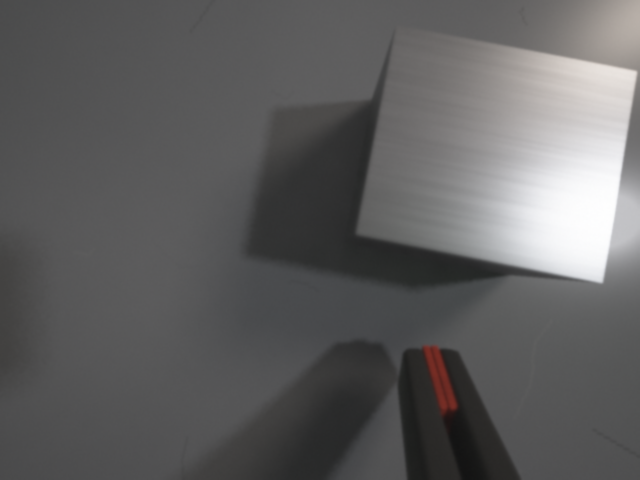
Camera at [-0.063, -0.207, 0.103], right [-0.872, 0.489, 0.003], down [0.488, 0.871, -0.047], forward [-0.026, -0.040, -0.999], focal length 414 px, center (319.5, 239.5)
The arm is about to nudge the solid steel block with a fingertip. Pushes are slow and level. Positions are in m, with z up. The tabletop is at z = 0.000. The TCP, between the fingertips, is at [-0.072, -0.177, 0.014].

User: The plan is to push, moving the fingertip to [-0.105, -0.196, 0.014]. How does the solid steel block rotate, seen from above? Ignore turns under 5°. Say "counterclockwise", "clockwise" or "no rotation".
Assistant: counterclockwise

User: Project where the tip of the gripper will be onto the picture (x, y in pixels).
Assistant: [511, 210]

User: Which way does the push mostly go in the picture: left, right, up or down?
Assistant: up

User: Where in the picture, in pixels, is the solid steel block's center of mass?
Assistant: [463, 172]
